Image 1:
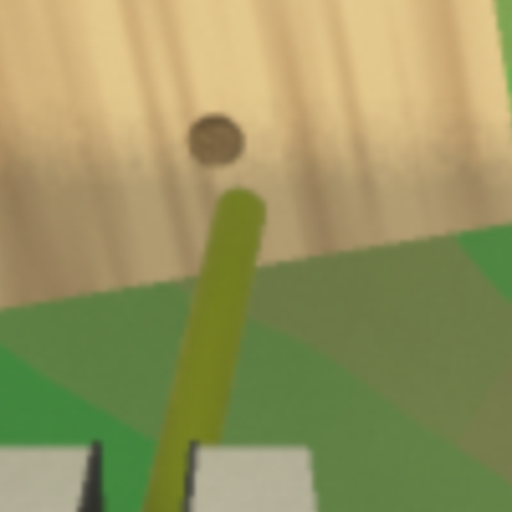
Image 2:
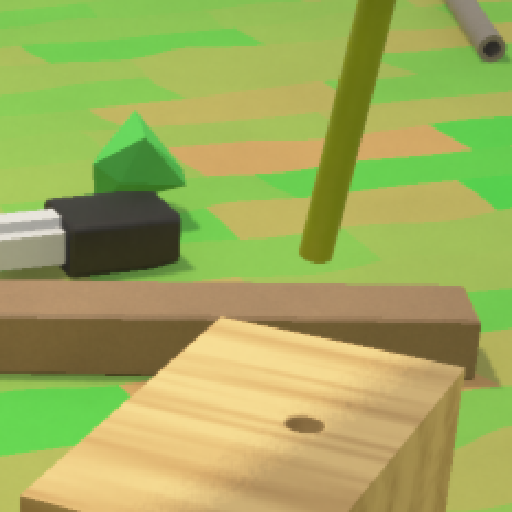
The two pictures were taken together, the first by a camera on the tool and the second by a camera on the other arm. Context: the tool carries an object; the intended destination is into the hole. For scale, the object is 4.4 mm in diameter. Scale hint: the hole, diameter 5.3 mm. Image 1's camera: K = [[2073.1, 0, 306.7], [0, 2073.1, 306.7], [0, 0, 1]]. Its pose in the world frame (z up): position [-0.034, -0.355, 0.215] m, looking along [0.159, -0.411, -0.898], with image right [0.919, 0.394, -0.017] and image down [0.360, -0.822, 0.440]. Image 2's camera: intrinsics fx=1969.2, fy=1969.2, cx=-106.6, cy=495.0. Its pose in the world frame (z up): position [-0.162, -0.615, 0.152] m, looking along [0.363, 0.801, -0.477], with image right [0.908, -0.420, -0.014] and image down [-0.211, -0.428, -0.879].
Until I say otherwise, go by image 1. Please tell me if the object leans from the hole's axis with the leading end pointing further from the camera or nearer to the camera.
Nearer
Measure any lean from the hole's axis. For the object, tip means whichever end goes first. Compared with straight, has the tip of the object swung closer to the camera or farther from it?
closer
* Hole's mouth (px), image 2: (305, 423)
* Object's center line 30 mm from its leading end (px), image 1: (189, 444)
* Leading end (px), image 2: (315, 254)
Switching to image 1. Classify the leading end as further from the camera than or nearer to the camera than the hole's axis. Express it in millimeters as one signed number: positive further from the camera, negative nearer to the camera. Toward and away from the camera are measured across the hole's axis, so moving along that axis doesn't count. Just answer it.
-3
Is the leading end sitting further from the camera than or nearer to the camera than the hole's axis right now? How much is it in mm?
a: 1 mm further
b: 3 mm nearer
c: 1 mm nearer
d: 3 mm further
b
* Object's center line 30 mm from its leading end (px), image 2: (367, 40)
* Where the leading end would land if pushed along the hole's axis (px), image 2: (300, 408)
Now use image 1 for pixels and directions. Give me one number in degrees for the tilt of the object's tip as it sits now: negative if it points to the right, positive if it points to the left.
-3°
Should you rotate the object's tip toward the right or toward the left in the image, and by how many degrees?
Toward the left, 3°
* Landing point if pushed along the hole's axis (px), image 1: (251, 114)
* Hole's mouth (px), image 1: (215, 142)
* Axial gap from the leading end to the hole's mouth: 22 mm
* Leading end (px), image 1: (240, 209)
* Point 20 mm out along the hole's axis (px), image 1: (201, 229)
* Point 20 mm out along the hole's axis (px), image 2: (318, 282)
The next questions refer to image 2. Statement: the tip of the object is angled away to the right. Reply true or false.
false
